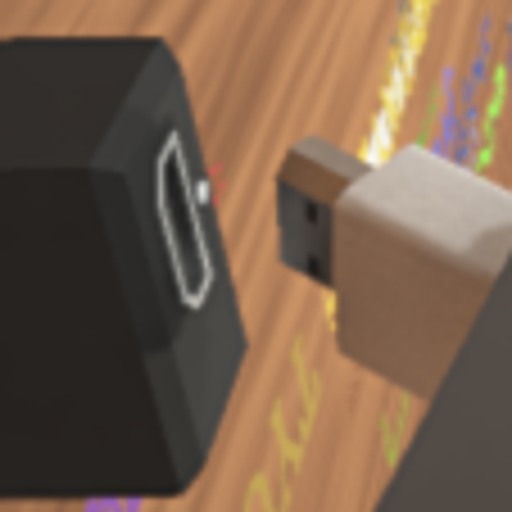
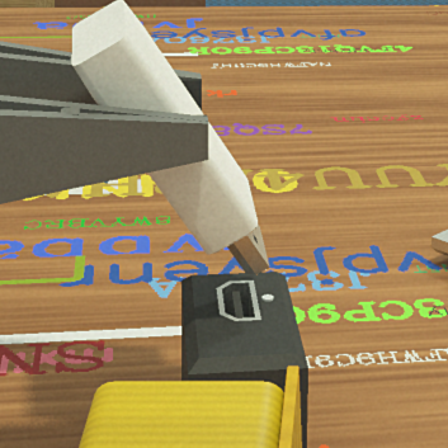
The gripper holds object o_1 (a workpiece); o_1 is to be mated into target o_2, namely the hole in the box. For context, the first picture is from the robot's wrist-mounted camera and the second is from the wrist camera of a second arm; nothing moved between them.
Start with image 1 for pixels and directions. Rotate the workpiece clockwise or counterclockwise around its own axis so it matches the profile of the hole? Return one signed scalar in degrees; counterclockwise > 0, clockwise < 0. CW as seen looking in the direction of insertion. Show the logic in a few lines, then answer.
Across its tip, its midline runs from (275, 219) to (311, 194)
Matched to the hole, that would run from (275, 219) to (311, 194)
So it's rolled about 0°
Answer: 0
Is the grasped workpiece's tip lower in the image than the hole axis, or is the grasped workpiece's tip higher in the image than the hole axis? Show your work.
Tip at (293, 206), hole at (182, 229)
Gap along the axis ≈ 8.9 mm
Pushed straight in, it lands at (191, 208)
Its miss has a component of 20.5 px up in the image
Scale that way ≈ 11.4 px/mm
Offset = 20.5 / 11.4 = 1.8 mm
Answer: Higher
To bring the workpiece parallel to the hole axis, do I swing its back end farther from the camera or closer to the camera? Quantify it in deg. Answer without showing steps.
Farther, 21°
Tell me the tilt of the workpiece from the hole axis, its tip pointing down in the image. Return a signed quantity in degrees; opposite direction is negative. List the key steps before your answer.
Tip at (293, 206)
10 mm back along its center line: (381, 253)
If it were straight, that would be at (407, 204)
The difference has a component of 47.9 px down in the image
At about 11.38 px/mm, that's 47.9 / 11.38 = 4.2 mm
Its back end leans asin(4.2 / 10) = 25° that way, so its tip points up in the image
Answer: -25
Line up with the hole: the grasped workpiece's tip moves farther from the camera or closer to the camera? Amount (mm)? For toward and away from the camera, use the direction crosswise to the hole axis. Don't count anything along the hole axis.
Closer, 2.3 mm
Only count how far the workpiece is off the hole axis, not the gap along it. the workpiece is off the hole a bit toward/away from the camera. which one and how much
away, 2.3 mm
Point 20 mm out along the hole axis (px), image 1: (414, 225)
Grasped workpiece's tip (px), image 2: (254, 253)
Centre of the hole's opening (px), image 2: (237, 300)
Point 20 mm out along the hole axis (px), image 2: (238, 195)
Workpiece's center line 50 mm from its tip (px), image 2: (100, 33)
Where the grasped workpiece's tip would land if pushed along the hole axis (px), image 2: (253, 299)
